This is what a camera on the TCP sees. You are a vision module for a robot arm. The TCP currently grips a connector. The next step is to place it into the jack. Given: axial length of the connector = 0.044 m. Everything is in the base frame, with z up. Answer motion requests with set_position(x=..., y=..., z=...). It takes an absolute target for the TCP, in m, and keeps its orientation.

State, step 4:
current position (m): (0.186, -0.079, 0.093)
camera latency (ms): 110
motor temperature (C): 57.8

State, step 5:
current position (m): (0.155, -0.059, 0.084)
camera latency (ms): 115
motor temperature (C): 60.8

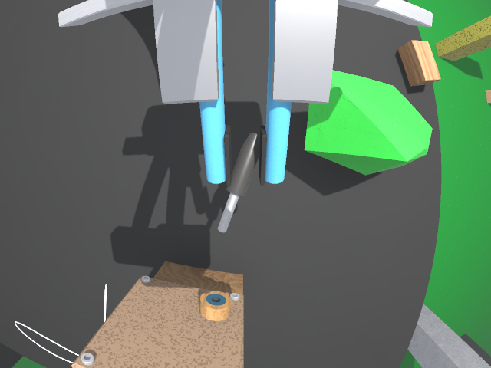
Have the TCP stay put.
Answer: set_position(x=0.155, y=-0.059, z=0.084)
